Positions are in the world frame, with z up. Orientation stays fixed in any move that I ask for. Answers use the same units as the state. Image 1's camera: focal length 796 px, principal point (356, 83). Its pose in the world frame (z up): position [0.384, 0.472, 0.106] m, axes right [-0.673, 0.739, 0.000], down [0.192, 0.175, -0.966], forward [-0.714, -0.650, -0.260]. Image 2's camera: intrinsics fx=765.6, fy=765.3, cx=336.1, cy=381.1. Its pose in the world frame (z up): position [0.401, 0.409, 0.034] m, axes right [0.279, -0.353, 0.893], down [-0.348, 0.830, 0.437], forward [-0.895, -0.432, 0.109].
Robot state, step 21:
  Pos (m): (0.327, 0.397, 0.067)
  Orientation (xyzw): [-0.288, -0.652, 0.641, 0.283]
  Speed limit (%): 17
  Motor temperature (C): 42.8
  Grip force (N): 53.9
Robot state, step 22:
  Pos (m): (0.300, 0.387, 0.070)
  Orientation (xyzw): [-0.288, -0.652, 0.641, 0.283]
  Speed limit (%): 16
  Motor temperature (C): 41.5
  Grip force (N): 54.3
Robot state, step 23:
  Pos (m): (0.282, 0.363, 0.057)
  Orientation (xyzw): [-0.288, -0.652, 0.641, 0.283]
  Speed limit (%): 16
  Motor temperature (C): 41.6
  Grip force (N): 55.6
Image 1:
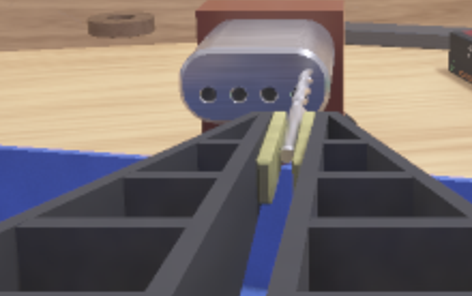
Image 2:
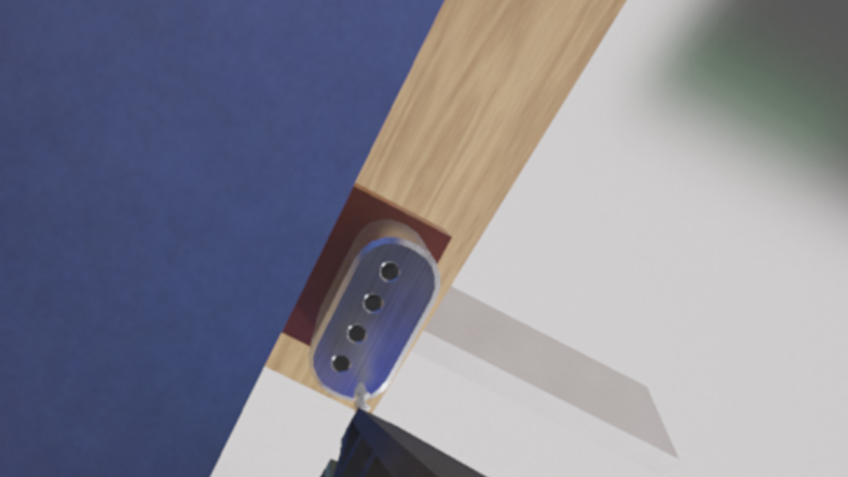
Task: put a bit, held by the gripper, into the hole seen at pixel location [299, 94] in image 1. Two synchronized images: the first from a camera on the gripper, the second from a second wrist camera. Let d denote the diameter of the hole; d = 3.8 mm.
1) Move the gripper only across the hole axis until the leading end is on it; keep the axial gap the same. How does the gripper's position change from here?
(0.001, -0.002, -0.006)

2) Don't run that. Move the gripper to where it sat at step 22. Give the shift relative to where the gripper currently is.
(0.018, 0.024, 0.013)

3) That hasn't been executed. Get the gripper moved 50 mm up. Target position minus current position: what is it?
(0.000, 0.000, 0.050)

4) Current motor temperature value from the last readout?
41.6 C
